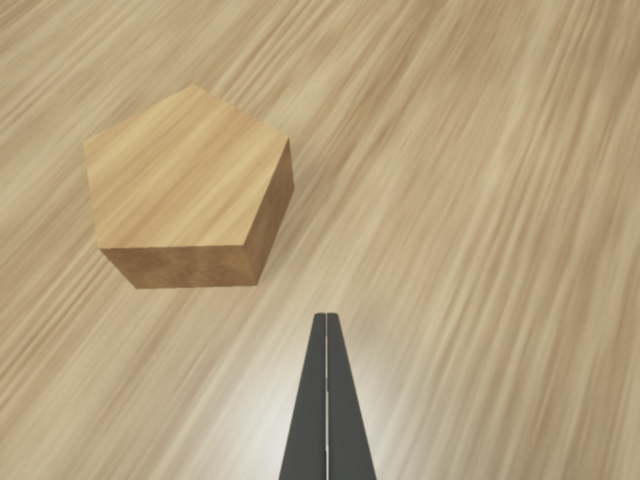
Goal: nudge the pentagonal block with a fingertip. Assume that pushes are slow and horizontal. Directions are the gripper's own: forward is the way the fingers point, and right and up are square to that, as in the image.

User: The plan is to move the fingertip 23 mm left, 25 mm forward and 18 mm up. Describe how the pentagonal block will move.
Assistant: It slides along with almost no turn.

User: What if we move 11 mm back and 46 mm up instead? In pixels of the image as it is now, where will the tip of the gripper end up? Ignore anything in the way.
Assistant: (324, 157)

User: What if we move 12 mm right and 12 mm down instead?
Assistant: (370, 360)

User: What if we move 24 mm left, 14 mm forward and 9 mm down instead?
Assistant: (245, 322)
